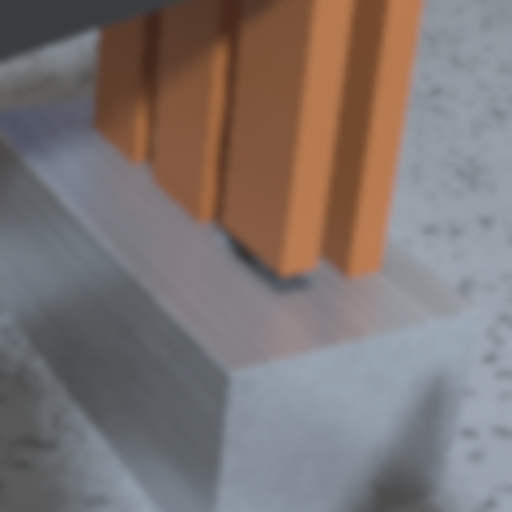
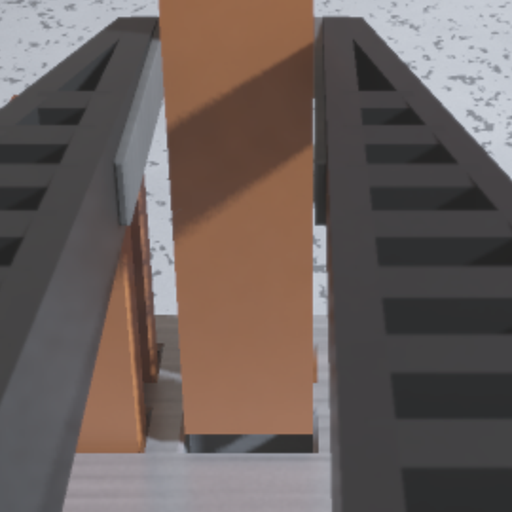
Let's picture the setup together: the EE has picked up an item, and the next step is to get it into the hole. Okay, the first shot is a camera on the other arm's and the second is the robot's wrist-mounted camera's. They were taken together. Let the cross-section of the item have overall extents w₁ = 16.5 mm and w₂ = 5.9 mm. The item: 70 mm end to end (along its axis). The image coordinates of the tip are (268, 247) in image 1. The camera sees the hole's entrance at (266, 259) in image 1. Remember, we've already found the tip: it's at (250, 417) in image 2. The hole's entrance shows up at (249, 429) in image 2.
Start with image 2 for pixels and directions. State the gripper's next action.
It's lined up and straight, so slide it straight in.

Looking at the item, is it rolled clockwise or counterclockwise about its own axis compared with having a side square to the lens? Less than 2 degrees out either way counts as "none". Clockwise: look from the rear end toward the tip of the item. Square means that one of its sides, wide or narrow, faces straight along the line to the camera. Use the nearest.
Clockwise

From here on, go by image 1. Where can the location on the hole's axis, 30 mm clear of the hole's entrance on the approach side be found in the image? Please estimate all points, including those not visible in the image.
(288, 66)

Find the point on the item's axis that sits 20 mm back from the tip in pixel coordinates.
(282, 119)

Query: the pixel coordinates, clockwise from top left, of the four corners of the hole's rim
(218, 237), (254, 230), (316, 283), (278, 291)

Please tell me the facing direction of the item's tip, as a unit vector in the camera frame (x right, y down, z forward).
[-0.09, 0.86, 0.50]

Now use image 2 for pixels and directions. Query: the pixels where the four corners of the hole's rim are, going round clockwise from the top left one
(188, 410), (312, 410), (313, 449), (182, 449)

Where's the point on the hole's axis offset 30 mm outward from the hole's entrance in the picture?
(243, 244)

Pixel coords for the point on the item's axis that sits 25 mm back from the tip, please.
(245, 263)

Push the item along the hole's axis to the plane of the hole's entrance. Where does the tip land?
(250, 430)

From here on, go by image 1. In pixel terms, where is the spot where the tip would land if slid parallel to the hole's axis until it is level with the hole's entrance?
(266, 260)

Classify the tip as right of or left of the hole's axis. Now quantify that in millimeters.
0.0 mm
